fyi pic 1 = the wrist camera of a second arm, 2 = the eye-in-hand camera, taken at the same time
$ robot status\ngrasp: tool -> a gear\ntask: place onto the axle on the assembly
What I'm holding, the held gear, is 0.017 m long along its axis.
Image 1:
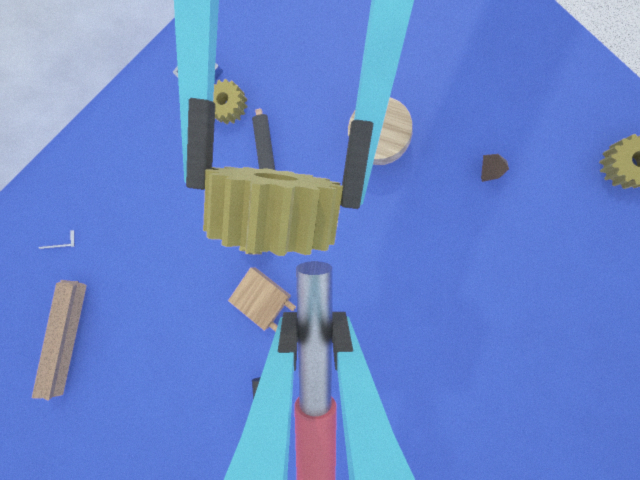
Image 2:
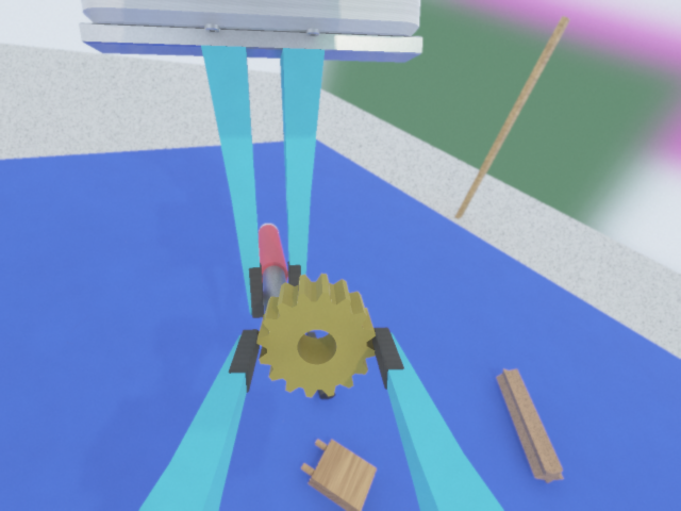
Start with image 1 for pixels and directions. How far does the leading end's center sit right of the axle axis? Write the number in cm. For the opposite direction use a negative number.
-1.30
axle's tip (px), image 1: (314, 267)
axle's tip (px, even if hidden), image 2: (279, 319)
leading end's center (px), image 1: (270, 233)
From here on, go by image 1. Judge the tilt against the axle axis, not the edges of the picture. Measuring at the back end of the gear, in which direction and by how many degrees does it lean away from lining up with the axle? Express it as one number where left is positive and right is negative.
-8°
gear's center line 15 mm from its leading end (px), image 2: (316, 344)
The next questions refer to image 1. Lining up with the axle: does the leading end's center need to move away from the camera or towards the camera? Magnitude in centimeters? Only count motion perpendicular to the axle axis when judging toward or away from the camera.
away, 0.28 cm
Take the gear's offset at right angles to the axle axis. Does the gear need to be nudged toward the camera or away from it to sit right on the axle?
Away from it
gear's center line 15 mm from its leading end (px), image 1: (275, 182)
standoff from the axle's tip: 1.23 cm
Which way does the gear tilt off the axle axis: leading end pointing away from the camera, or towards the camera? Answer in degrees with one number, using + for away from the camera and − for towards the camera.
-1
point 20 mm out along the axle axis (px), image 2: (282, 345)
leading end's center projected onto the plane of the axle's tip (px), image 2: (311, 308)
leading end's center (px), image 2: (316, 322)
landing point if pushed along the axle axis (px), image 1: (272, 272)
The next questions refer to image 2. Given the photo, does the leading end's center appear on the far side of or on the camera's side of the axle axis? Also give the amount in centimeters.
camera's side, 0.12 cm
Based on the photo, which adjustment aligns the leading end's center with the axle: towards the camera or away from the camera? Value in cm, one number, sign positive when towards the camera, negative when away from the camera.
-0.12
